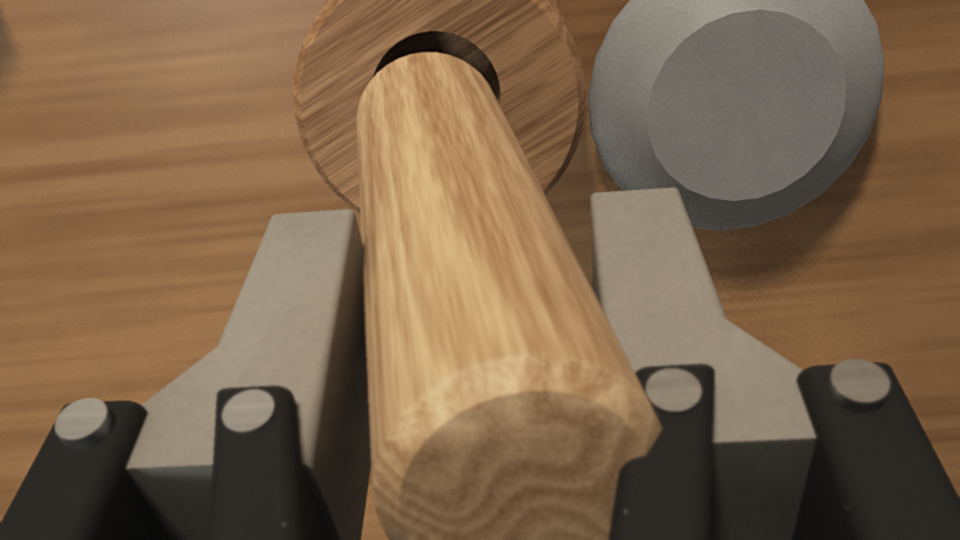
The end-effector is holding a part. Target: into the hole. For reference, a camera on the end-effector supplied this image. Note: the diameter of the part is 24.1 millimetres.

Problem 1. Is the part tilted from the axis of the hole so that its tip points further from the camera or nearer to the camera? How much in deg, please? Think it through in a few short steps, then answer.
If it were straight, the part would be seen about 19° from end-on
It's seen about 18° from end-on
Its tail end leans 19 - 18 = 1° nearer to the camera, so its tip points further from the camera
=> 1 degree further
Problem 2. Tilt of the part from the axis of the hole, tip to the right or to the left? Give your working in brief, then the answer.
Tip at [427, 119]
50 mm back along its center line: [460, 244]
If it were straight, that would be at [410, 249]
The difference has a component of 49.0 px to the right
At about 8.14 px/mm, that's 49.0 / 8.14 = 6.0 mm
Its tail end leans asin(6.0 / 50) = 7° that way, so its tip points to the left
=> Left
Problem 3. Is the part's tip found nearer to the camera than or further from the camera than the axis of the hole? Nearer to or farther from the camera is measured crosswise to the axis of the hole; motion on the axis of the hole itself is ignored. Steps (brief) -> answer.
Tip at [427, 119], hole at [435, 96]
Gap along the axis ≈ 25.0 mm
Pushed straight in, it lands at [432, 78]
Its miss has a component of 17.2 px nearer to the camera
Scale that way ≈ 5.01 px/mm
Offset = 17.2 / 5.01 = 3.4 mm
=> Nearer
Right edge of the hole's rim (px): [499, 105]
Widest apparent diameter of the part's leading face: 118 px
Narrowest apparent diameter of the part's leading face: 112 px
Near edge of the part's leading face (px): [434, 61]
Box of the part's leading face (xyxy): [368, 61, 485, 174]
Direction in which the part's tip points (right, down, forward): [-0.13, -0.45, 0.88]
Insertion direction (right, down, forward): [-0.01, -0.46, 0.89]
